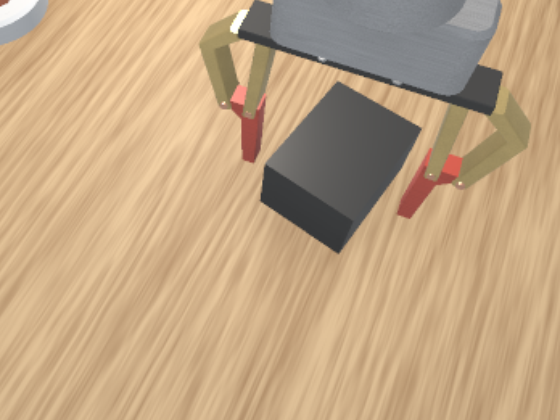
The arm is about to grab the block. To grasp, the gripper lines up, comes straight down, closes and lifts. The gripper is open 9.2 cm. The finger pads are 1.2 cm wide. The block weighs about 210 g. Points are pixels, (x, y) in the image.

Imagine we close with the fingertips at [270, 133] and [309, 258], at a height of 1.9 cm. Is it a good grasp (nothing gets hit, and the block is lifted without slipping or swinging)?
No
